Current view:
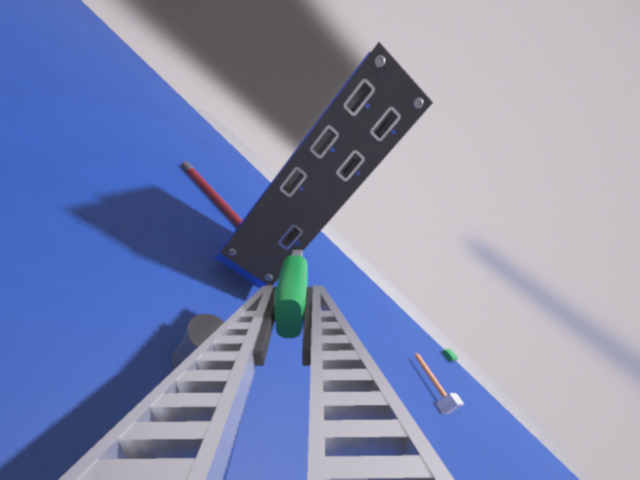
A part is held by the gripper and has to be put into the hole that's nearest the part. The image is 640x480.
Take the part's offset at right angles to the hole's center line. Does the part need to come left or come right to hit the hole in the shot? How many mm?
Left, 6.3 mm
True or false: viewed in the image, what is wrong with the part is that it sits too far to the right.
True
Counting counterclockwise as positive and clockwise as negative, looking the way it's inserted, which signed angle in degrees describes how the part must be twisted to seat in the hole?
-39.5°
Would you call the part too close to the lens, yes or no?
No
